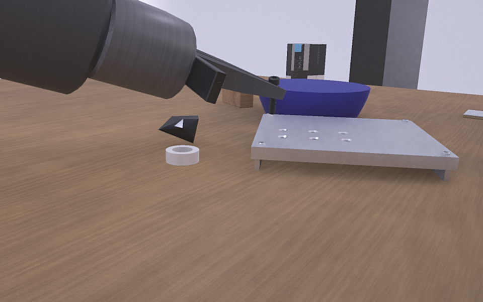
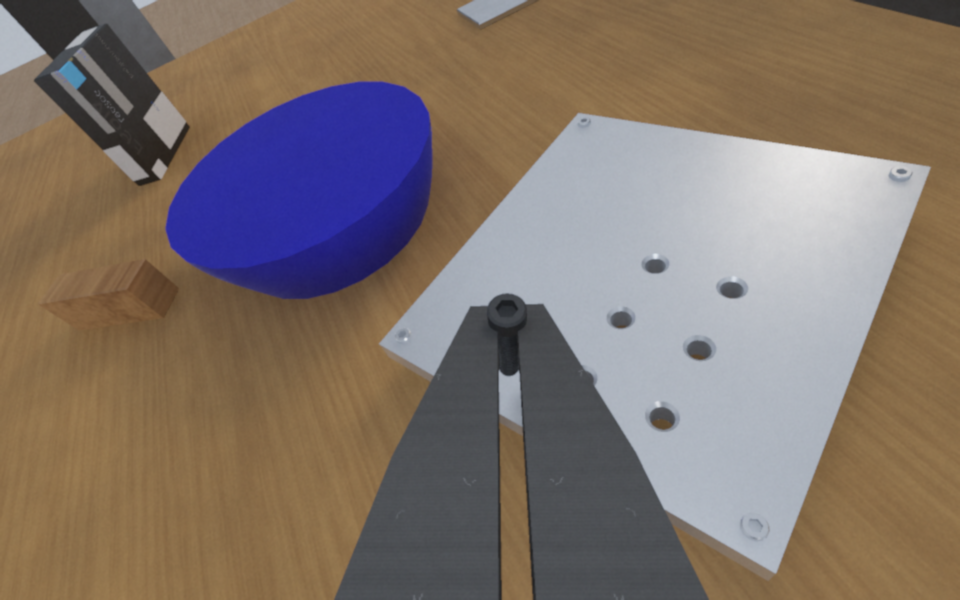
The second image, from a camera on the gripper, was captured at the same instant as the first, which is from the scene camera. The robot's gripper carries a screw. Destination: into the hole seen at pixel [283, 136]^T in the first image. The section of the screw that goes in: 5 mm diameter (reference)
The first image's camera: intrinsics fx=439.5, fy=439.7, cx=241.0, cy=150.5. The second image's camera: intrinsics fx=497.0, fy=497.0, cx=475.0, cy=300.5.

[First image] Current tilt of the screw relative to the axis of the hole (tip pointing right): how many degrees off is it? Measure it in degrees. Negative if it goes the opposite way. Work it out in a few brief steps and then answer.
Tip at [271, 113]
20 mm back along its center line: [273, 86]
If it were straight, that would be at [272, 85]
The difference has a component of 0.8 px right
At about 1.45 px/mm, that's 0.8 / 1.45 = 0.6 mm
Its upper end leans asin(0.6 / 20) = 2° that way, so its tip points left
=> -2
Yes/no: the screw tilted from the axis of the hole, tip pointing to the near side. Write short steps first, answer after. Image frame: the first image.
If it were straight, the screw would be seen about 80° from end-on
It's seen about 67° from end-on
Its upper end leans 80 - 67 = 13° to the near side, so its tip points to the far side
=> no
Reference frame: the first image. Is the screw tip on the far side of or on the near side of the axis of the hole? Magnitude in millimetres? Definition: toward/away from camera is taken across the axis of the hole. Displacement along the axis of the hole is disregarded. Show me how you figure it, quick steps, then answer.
The first image: tip at [271, 113], hole at [283, 136]
The second image: tip at [508, 367], hole at [662, 416]
Let g be the gap along the axis, d the offset away from the first image's camera, and s the offset to the right in the first image
s ≈ -8.4 mm
In the first image it looks 16.1 mm out along the axis: 0.97 g + 0.23 d = 16.1
In the second image it looks -34.4 mm across the axis (right is positive): -0.94 d + 0.35 s = -34.4
Solving: g = 8.7 mm, d = 33.5 mm
=> 33.5 mm to the far side
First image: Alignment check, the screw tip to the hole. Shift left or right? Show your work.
Tip at [271, 113], hole at [283, 136]
Gap along the axis ≈ 8.6 mm
Pushed straight in, it lands at [271, 125]
Its miss has a component of 12.4 px left
Scale that way ≈ 1.49 px/mm
Offset = 12.4 / 1.49 = 8.3 mm
=> right
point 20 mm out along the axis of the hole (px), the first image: [284, 105]
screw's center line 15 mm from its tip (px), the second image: [507, 337]
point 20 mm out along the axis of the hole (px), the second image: [664, 371]
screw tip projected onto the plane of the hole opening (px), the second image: [516, 384]
